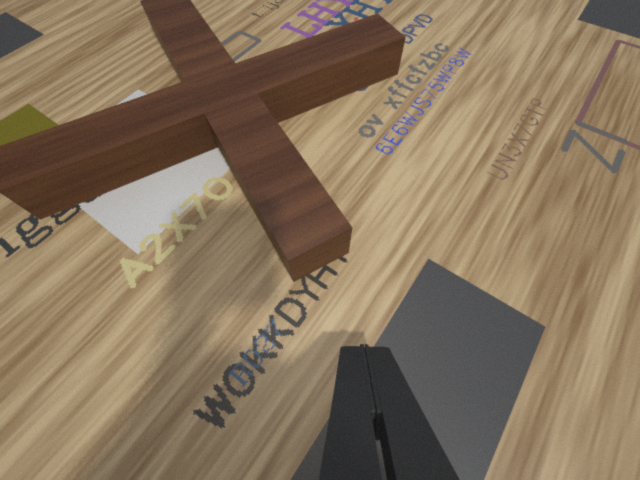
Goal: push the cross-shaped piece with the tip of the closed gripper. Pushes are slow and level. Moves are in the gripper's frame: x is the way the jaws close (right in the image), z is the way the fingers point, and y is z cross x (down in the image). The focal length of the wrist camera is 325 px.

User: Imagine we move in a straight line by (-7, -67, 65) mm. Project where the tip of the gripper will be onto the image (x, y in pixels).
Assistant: (334, 113)

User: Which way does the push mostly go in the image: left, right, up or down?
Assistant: up

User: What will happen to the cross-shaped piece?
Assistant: It slides, and turns counterclockwise by about 25° (seen from above).

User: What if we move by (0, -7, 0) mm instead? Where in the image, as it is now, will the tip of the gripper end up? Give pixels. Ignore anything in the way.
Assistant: (362, 332)

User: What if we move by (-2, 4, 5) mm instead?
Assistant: (354, 356)
